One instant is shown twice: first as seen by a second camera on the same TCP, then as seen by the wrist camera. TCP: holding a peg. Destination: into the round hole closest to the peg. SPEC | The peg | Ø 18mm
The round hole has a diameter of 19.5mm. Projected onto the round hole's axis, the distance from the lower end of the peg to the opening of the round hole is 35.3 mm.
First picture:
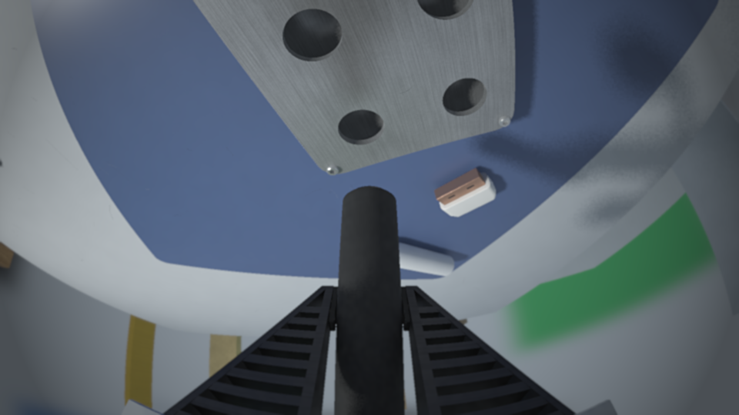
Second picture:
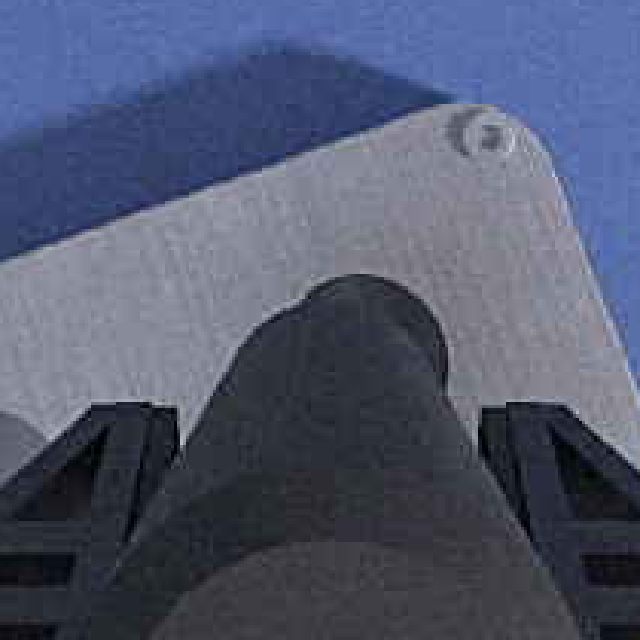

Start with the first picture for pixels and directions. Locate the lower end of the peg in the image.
[369, 198]

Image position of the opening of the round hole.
[361, 128]

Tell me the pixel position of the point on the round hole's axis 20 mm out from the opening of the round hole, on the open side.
[365, 163]

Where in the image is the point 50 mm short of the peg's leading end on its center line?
[369, 354]

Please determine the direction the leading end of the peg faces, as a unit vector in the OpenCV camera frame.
[0.00, -0.84, 0.55]

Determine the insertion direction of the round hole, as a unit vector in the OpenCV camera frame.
[-0.09, -0.83, 0.55]

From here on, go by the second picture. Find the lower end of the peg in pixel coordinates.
[329, 407]

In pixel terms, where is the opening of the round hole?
[360, 364]

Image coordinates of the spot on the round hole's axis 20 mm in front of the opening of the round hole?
[346, 392]

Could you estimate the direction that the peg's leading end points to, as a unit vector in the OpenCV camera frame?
[0.00, 0.13, 0.99]

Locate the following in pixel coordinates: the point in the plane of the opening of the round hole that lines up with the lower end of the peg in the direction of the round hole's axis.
[357, 355]

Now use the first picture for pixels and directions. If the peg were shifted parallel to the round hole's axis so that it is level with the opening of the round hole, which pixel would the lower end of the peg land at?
[361, 129]

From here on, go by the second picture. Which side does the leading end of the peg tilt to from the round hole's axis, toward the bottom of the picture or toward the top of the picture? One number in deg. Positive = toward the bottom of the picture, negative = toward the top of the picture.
0

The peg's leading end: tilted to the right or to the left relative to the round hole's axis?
left

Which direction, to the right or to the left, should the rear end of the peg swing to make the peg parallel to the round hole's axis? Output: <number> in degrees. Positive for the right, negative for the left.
-5
